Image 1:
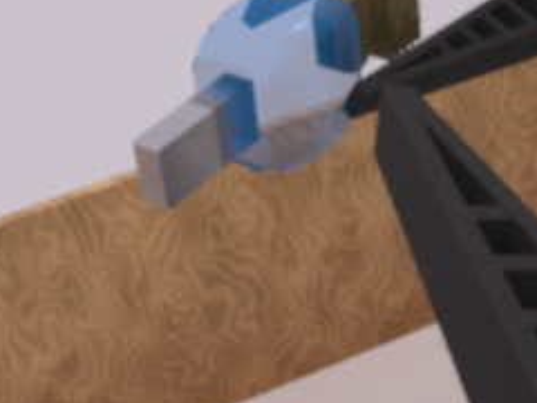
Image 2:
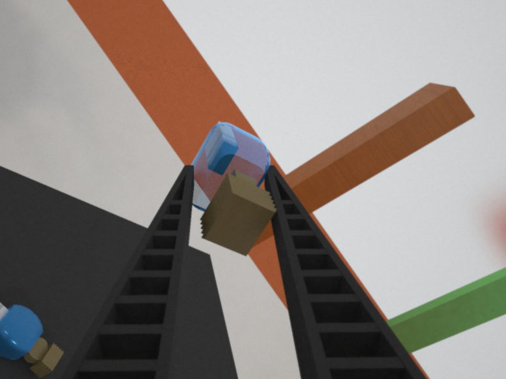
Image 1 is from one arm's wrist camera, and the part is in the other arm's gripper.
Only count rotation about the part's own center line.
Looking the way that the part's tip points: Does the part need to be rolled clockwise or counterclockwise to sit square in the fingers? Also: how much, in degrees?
Counterclockwise, 29°
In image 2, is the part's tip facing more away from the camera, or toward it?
Away
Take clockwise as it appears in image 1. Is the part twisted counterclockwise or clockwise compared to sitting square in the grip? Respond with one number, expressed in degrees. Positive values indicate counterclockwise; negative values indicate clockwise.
+29
